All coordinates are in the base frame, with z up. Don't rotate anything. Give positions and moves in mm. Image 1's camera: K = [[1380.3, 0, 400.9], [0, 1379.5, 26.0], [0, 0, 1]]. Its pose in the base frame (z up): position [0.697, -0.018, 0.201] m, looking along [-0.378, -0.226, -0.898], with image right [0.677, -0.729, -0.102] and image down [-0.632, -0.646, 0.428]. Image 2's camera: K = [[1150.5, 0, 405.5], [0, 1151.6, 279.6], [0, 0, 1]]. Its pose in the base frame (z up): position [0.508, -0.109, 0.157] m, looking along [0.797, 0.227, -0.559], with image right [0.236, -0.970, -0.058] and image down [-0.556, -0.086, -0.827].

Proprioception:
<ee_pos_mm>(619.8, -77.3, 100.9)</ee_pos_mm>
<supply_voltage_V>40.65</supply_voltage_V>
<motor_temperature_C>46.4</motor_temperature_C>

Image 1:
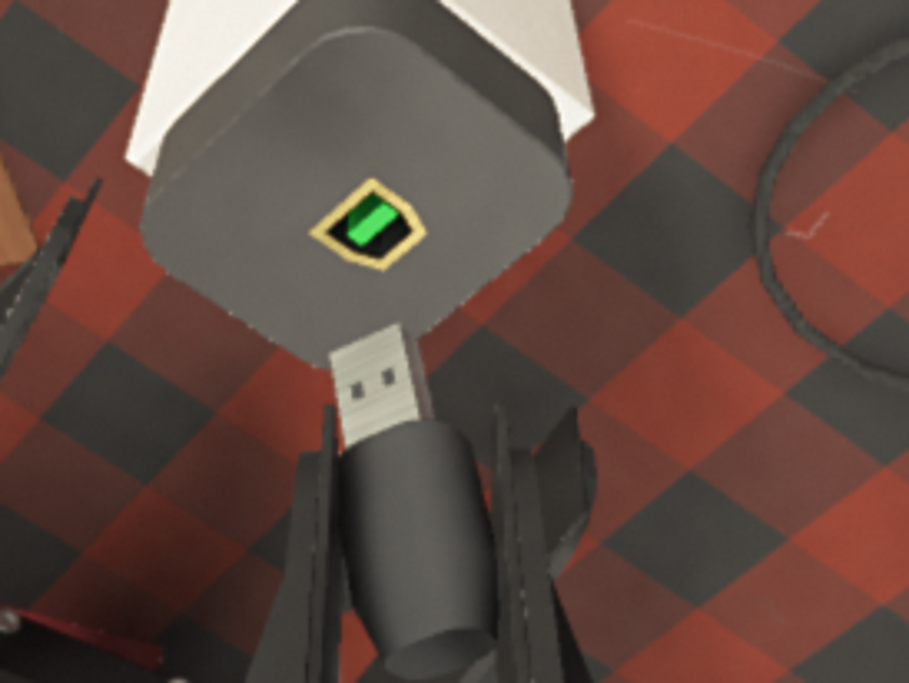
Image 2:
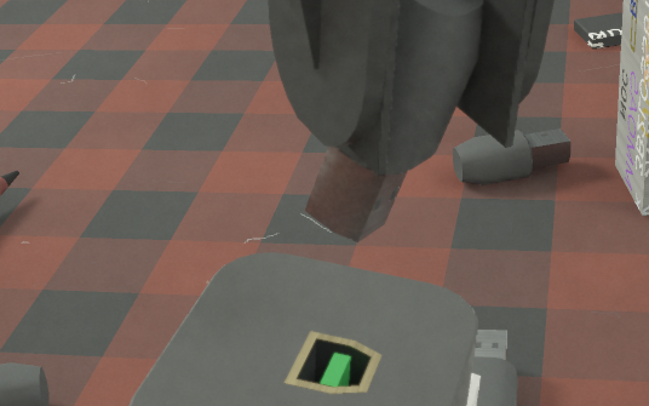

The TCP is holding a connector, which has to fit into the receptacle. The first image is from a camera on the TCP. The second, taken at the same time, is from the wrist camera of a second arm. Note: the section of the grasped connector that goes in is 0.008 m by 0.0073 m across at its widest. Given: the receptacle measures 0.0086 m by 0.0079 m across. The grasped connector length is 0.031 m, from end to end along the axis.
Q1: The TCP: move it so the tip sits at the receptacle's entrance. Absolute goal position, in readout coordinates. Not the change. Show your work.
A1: Now at (619.8, -77.3, 100.9)
Move by (-1.7, 3.0, -21.4)
x: 619.8 - 1.7 = 618.1
y: -77.3 + 3.0 = -74.3
z: 100.9 - 21.4 = 79.5
Answer: (618.1, -74.3, 79.5)
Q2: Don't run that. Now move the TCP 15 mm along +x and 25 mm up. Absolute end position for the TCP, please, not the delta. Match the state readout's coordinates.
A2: (634.8, -77.3, 125.9)
